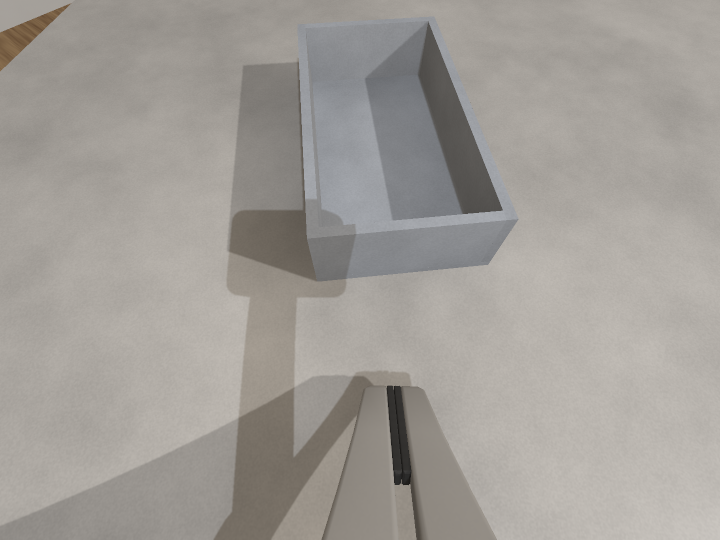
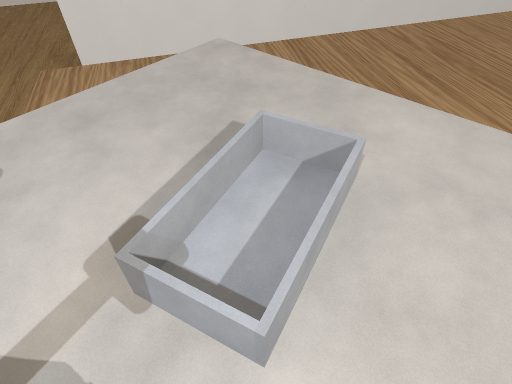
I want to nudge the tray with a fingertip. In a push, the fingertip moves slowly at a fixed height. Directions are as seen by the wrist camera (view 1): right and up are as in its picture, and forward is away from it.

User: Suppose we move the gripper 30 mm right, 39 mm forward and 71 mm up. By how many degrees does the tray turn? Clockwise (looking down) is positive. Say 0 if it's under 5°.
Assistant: -15
